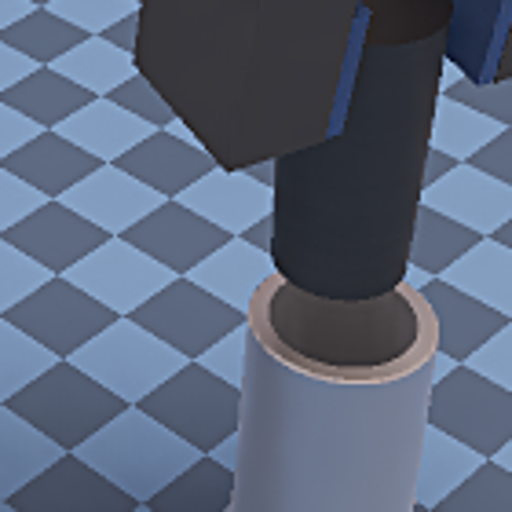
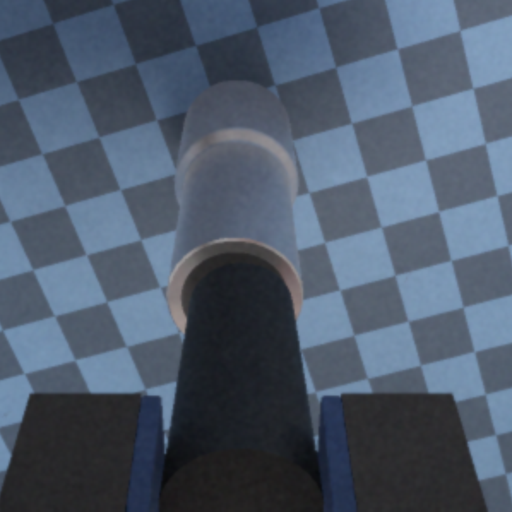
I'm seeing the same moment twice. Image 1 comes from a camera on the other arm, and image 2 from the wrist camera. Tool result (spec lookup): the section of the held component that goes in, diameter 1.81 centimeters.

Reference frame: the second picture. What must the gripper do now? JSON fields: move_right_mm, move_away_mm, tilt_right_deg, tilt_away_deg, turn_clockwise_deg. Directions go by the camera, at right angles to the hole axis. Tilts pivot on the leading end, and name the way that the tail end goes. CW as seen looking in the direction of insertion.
{"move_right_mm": -1.1, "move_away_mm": 3.3, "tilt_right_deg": 0, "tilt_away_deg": 0, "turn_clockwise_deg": 0}
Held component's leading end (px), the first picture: (338,257)
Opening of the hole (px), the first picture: (342,317)
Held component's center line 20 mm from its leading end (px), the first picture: (352,133)
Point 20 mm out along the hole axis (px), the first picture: (356,197)
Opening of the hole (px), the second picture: (234,299)
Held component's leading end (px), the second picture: (241,308)
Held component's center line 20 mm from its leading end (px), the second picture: (241,393)
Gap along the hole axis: 7.3 mm
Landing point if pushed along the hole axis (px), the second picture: (241,282)
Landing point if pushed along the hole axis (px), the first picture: (333,299)
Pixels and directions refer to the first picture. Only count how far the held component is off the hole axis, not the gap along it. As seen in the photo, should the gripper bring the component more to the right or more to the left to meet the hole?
It should bring it more to the right.
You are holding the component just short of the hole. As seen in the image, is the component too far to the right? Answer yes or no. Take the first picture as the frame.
No
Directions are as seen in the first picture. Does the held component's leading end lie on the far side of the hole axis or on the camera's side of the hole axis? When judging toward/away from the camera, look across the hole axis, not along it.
Far side
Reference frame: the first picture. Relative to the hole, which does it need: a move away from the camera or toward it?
toward
